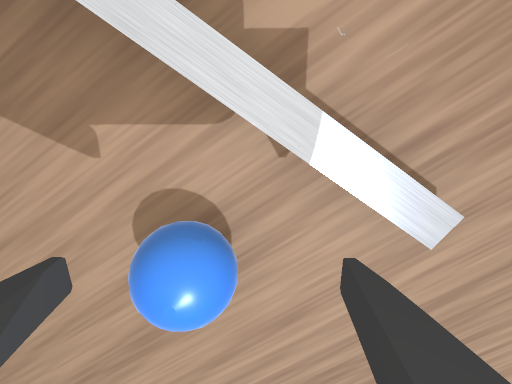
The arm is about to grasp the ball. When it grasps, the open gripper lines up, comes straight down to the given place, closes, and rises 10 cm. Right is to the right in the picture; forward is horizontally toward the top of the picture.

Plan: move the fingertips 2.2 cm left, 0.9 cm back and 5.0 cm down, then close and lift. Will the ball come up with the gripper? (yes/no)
no

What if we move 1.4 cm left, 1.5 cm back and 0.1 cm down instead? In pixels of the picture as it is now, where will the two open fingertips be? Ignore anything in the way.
(41, 307) and (297, 308)
